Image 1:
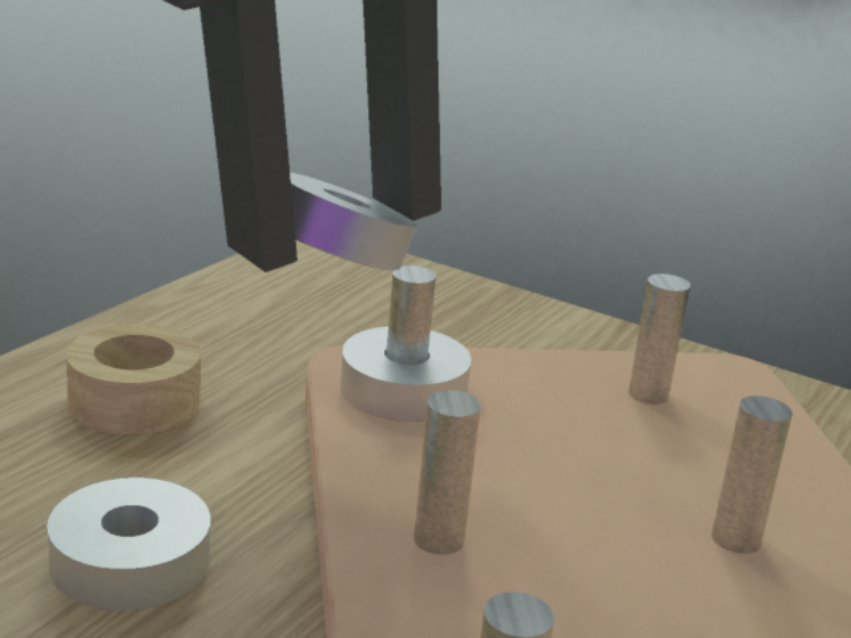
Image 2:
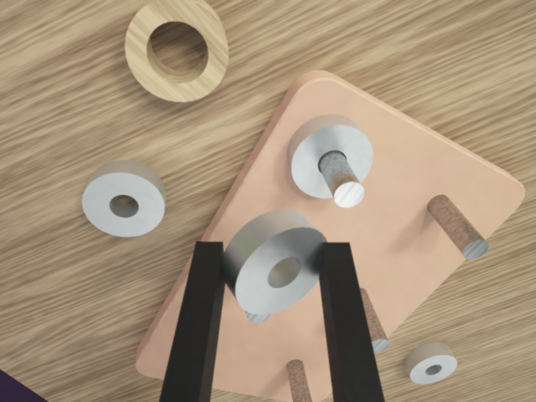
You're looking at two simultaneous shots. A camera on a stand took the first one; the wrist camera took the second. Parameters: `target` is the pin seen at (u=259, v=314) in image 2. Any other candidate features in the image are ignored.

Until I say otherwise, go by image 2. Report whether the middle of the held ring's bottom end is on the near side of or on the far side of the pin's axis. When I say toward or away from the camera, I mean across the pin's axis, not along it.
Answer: near side
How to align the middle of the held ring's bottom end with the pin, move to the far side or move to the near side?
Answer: far side
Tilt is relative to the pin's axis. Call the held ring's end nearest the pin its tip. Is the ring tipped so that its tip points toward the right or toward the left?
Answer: Its tip points toward the left.
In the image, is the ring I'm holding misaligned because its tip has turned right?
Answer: No
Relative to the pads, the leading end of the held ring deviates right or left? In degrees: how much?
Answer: left, 30°
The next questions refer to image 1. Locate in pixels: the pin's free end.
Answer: [454, 403]
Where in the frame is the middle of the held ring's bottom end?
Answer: [331, 242]
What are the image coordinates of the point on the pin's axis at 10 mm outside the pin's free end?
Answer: [459, 353]
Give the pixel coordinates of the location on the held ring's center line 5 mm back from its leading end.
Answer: [340, 219]
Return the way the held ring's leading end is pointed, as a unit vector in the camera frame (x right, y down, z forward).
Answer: [-0.36, 0.92, 0.17]
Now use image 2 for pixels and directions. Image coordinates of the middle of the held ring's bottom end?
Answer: [267, 252]
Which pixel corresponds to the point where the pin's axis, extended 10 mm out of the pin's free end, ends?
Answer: [262, 336]
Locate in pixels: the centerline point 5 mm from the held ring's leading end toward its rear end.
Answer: [276, 262]
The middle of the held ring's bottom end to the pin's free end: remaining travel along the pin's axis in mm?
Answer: 14.9 mm
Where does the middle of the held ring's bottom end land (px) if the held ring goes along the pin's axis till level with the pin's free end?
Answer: [261, 221]
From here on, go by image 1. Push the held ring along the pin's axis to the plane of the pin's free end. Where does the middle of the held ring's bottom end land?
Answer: [327, 309]
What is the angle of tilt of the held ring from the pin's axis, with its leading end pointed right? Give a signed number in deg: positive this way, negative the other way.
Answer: -16
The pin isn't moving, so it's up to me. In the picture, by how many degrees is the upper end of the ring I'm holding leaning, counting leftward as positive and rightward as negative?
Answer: -16°
